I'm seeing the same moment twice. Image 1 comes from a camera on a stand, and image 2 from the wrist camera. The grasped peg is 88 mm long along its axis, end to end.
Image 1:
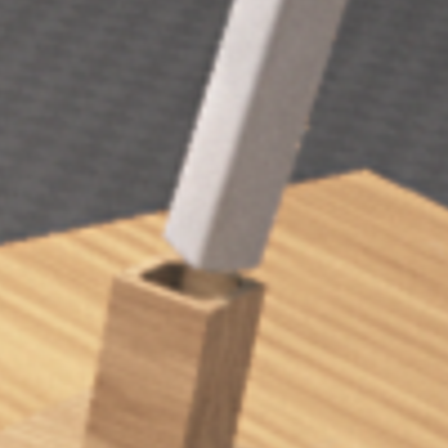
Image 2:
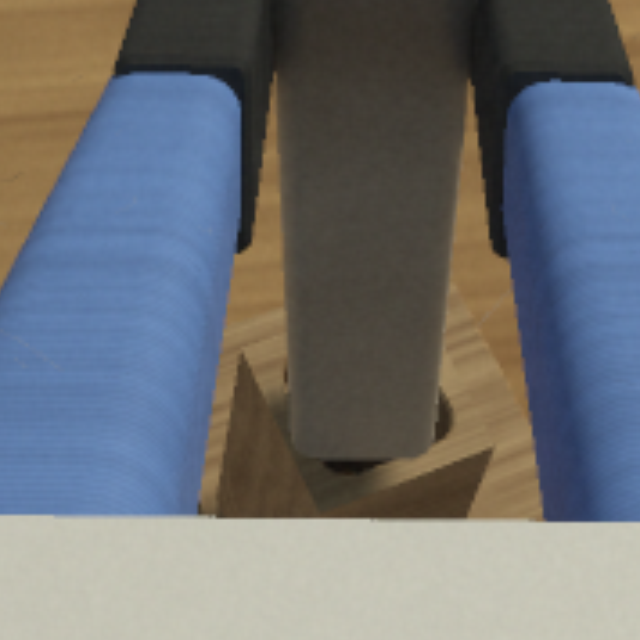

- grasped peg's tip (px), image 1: [210, 253]
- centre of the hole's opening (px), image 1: [190, 279]
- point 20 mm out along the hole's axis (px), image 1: [209, 178]
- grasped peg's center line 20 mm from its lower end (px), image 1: [241, 156]
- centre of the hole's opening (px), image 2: [367, 396]
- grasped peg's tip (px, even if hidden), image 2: [363, 395]
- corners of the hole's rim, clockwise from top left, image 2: [275, 361], [400, 316], [461, 432], [333, 481]
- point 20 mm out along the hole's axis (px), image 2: [393, 306]
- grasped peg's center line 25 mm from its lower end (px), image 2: [366, 286]
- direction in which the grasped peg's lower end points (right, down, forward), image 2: [-0.04, 0.54, 0.84]
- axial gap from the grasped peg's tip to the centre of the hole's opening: 5.4 mm
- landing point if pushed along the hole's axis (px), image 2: [357, 418]
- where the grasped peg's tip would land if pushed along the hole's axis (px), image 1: [205, 280]
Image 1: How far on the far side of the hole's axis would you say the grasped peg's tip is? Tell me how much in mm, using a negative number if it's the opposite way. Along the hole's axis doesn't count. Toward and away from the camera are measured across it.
0.7
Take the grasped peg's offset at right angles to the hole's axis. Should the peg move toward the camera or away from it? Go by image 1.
toward
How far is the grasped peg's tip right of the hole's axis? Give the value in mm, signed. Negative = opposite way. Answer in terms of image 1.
2.8
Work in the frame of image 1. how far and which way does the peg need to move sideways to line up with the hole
2.8 mm left
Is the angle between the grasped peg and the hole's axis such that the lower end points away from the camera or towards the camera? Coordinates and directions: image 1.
away
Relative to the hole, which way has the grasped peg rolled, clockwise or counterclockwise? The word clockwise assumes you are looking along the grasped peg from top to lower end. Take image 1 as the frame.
clockwise
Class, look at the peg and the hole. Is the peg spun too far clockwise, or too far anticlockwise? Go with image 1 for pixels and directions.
clockwise
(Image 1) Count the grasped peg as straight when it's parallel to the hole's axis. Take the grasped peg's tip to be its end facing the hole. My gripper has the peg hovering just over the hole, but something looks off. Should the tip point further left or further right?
Further right.
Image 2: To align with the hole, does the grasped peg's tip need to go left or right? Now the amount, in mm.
0.5 mm right
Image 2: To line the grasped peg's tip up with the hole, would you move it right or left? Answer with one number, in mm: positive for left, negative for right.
-0.5
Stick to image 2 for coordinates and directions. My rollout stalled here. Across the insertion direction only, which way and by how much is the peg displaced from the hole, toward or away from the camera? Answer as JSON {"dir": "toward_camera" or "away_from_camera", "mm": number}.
{"dir": "toward_camera", "mm": 2.8}
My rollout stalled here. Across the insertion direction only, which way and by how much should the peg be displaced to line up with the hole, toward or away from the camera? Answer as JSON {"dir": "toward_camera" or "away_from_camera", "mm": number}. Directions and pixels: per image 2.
{"dir": "away_from_camera", "mm": 2.8}
